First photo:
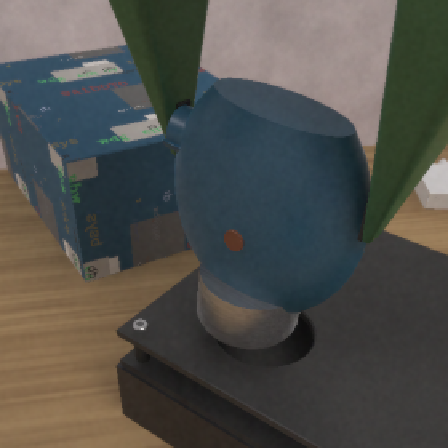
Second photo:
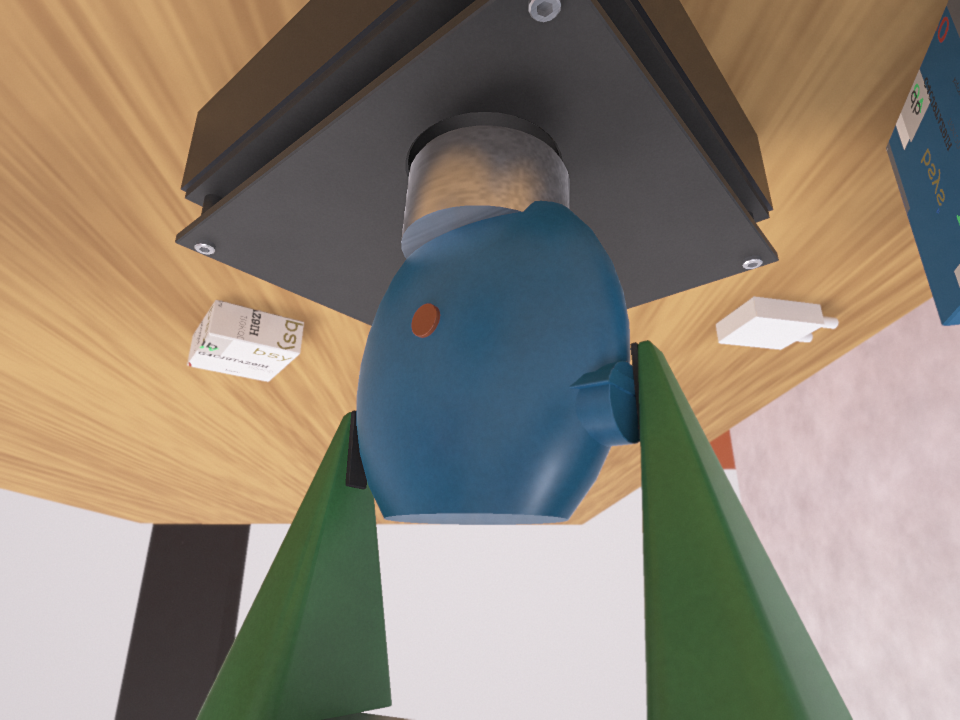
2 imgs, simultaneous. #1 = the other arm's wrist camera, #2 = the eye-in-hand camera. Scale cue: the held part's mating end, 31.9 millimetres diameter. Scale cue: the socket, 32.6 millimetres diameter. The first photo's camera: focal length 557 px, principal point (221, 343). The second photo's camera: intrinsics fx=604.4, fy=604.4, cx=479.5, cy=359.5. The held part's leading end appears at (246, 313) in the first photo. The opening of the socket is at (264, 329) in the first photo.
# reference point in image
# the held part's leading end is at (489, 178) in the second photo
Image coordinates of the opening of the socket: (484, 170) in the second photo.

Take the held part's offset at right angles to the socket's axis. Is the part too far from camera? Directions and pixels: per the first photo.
No
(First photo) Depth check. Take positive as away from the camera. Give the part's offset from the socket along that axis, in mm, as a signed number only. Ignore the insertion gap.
-1.3
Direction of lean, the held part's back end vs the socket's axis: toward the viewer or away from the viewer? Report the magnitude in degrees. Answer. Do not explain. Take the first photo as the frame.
2° toward
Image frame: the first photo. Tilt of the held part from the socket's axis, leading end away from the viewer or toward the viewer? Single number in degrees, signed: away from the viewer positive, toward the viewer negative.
2
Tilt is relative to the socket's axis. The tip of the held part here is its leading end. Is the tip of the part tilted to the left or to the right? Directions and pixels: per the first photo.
The tip is tilted to the left.
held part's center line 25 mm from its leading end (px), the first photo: (257, 250)
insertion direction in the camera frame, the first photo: [-0.04, 0.71, 0.70]
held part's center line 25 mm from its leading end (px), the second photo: (482, 290)
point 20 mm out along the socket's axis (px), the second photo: (484, 250)
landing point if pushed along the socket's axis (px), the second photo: (489, 150)
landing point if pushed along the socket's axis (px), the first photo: (245, 330)
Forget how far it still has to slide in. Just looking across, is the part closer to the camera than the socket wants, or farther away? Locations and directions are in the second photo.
closer
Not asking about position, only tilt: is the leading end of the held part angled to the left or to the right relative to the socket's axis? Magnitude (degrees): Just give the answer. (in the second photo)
3° right
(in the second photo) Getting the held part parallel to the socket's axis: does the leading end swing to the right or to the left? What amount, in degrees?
3° left
